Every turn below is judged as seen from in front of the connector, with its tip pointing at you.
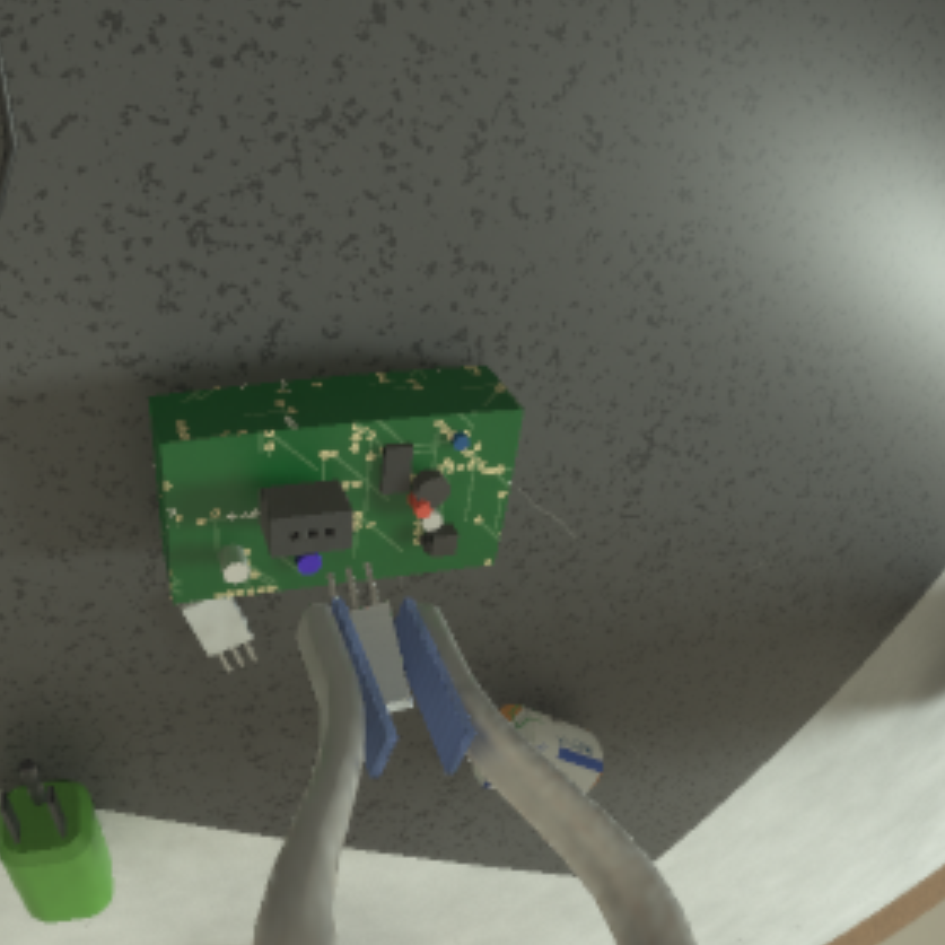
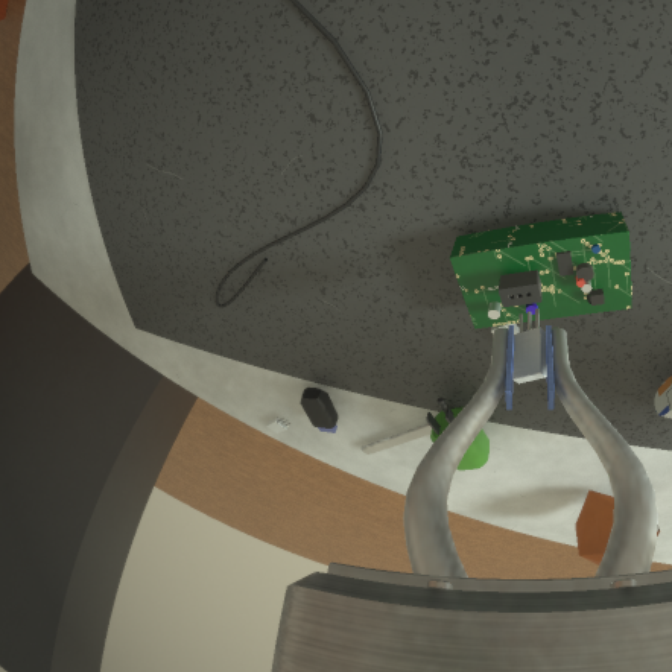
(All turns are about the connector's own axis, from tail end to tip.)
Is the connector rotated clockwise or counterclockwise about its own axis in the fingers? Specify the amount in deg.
clockwise, 30.7°
